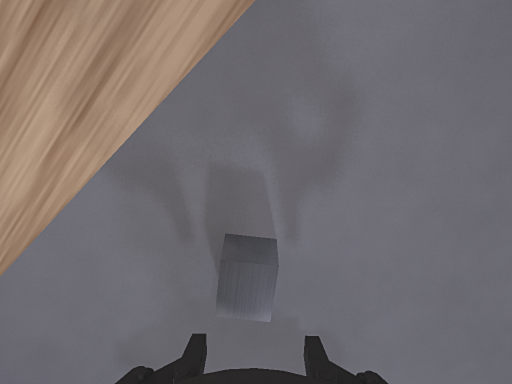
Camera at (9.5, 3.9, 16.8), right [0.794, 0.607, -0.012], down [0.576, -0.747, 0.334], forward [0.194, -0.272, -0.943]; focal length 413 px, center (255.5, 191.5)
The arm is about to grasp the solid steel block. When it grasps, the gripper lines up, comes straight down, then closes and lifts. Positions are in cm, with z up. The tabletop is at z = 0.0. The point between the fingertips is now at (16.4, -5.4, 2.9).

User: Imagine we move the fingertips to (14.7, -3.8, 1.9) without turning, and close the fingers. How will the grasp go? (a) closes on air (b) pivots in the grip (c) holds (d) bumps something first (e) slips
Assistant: c

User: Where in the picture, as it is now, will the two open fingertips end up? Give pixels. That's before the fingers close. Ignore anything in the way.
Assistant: (200, 281) and (296, 283)

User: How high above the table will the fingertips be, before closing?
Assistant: 1.9 cm

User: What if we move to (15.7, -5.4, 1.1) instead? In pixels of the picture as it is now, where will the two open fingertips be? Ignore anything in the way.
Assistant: (199, 309) and (288, 311)

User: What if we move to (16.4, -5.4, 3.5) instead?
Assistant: (204, 354) and (305, 356)

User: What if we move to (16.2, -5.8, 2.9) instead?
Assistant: (196, 348) and (293, 350)

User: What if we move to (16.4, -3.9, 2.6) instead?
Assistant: (228, 314) and (326, 316)

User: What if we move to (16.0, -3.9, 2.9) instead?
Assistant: (221, 314) and (321, 316)
